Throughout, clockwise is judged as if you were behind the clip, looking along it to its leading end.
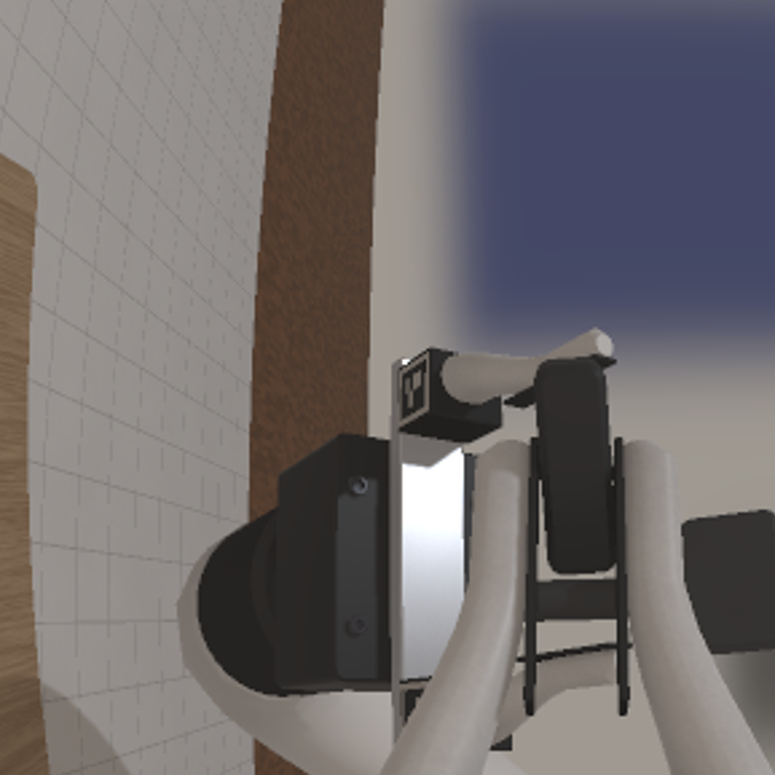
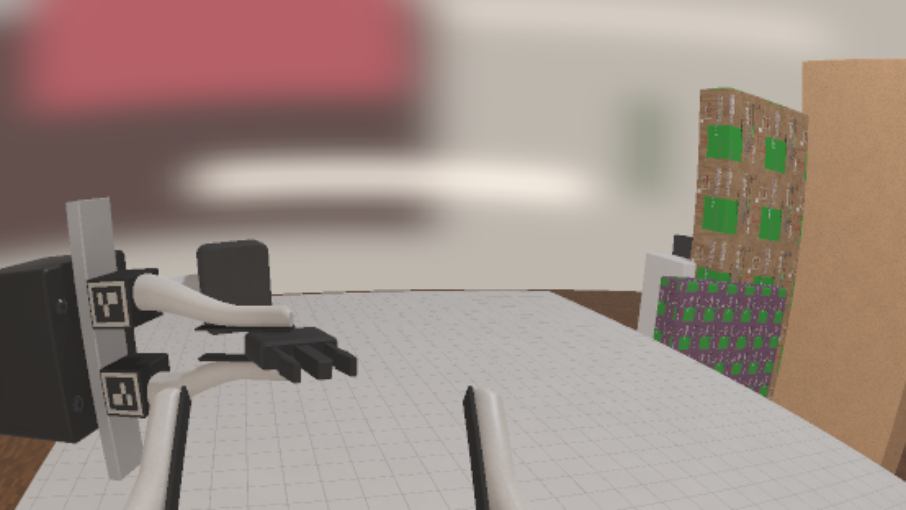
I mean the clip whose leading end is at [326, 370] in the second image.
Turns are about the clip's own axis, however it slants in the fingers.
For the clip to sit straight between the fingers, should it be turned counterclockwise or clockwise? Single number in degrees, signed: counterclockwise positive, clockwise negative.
-4

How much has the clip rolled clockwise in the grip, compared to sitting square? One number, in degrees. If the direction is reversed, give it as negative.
-4
